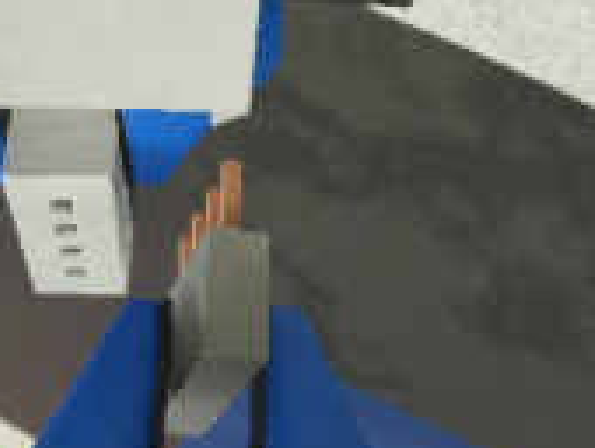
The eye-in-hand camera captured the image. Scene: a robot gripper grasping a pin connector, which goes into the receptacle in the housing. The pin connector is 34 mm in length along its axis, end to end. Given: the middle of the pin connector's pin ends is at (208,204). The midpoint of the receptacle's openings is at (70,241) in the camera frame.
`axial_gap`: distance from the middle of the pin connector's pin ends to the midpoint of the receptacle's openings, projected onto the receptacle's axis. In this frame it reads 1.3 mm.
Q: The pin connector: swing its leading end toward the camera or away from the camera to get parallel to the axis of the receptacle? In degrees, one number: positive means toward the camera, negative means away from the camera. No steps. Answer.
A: 0

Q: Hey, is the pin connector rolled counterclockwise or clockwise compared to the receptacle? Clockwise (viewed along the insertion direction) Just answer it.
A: Clockwise

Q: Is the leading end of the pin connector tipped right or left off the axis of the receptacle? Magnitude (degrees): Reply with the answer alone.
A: 1 degree left

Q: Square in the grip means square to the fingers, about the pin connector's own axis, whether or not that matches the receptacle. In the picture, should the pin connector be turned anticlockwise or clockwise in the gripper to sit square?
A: anticlockwise

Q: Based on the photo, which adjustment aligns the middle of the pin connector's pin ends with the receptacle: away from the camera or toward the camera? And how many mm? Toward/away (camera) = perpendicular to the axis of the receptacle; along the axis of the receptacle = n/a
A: 18.1 mm away

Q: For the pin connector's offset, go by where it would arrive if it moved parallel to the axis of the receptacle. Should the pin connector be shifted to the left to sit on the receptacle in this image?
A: Yes

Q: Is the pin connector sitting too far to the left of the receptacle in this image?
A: No

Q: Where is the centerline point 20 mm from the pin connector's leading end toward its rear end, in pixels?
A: (205,316)

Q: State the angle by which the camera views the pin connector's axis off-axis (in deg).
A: 58

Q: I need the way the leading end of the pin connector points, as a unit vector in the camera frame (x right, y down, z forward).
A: [0.03, -0.95, 0.31]

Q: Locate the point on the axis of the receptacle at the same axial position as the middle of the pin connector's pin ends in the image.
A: (69,247)

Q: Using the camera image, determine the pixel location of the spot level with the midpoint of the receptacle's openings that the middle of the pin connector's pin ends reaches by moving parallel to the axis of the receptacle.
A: (209,198)
